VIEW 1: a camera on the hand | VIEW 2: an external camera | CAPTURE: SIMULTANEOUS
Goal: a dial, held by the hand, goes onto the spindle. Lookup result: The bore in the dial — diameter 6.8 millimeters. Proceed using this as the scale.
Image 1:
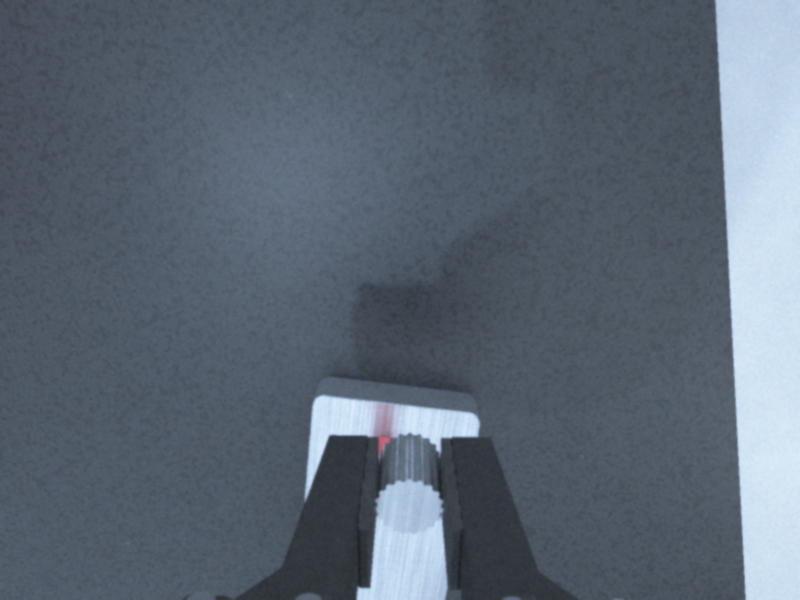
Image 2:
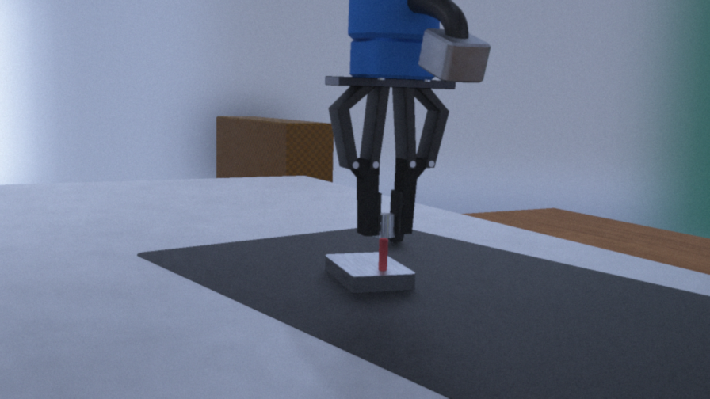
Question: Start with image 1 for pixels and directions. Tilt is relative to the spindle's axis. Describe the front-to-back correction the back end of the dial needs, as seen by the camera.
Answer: Leaning toward the camera
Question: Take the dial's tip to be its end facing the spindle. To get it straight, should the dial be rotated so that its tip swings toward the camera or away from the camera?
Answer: Away from the camera
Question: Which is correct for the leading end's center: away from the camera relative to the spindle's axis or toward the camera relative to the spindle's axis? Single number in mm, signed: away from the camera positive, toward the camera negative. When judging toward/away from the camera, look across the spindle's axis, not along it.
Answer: -16.0
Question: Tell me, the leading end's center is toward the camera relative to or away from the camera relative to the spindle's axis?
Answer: Toward
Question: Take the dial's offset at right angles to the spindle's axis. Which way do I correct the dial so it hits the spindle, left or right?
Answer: left
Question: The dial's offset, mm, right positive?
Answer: 7.3 mm
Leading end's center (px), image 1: (409, 458)
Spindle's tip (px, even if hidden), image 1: (378, 499)
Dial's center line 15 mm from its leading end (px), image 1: (409, 503)
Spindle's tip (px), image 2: (383, 238)
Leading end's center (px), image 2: (383, 236)
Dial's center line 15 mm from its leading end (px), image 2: (384, 215)
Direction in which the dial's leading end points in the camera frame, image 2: [-0.02, 1.00, 0.09]
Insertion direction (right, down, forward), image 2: [-0.03, 0.99, 0.13]
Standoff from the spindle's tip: 4.7 mm
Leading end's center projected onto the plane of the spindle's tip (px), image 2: (383, 243)
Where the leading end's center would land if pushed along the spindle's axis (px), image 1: (409, 446)
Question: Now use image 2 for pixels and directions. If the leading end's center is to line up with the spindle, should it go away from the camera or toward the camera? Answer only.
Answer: Away
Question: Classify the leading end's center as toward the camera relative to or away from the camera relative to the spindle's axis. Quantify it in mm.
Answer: Toward, 17.6 mm
